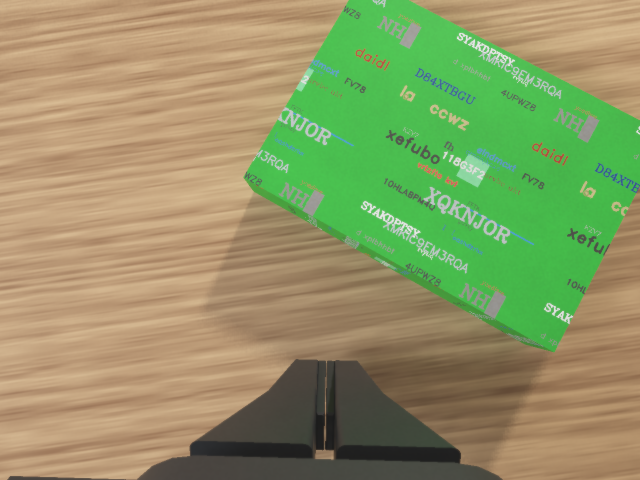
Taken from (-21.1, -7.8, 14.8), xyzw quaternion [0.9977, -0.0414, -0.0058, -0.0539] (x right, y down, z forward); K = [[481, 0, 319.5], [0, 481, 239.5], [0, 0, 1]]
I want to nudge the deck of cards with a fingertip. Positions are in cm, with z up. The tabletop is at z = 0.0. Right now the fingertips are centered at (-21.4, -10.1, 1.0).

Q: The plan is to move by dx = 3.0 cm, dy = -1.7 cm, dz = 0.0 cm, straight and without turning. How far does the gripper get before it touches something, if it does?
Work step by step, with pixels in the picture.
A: Path of the gripper's tip: (326, 376) to (440, 429)
Height above the table: 1.0 cm to 1.0 cm
Nothing is in the way.
Answer: All the way
